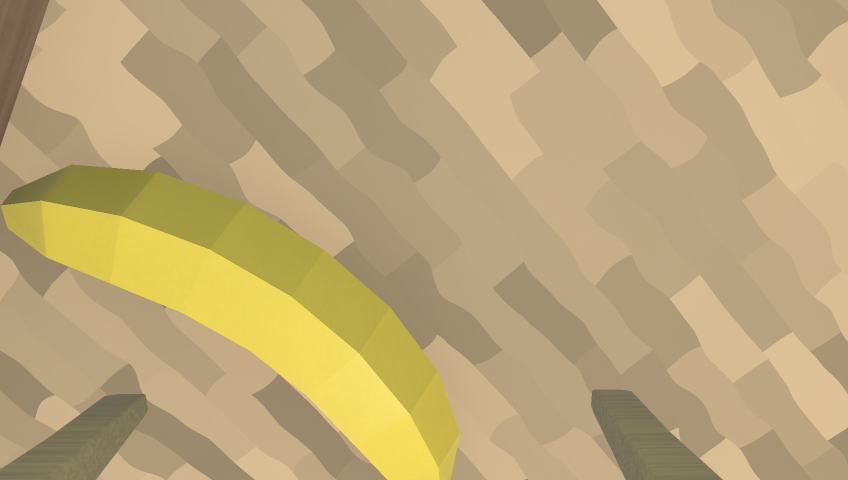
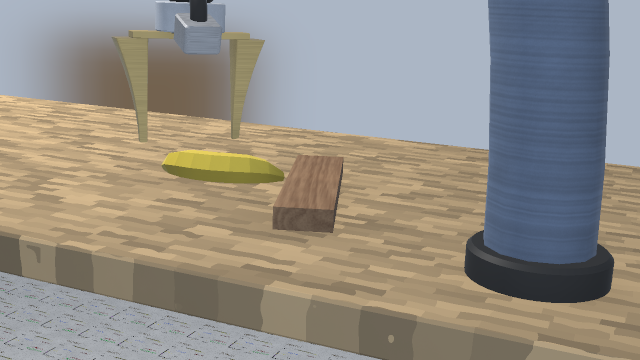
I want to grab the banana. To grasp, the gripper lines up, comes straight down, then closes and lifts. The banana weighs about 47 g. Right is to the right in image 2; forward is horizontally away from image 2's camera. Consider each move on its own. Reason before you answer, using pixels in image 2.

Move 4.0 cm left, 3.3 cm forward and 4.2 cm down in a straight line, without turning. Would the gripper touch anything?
Path of the gripper's tip: [190, 140] to [154, 175]
Height above the table: 3.6 cm to -0.6 cm
After 5.8 cm, a finger hits the table at [204, 168].
Answer: Yes

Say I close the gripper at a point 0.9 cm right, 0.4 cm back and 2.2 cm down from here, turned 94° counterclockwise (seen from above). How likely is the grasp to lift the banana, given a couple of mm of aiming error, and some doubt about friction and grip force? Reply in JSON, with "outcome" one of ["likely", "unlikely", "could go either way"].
Open fingertips: [184, 156] and [216, 174]
Their height above the table: 1.5 cm
Way in: clear.
The fingers overlap it by 1.0 cm from their tips.
They meet a corner or a slope.
That's too steep for friction to hold.
Answer: {"outcome": "unlikely"}
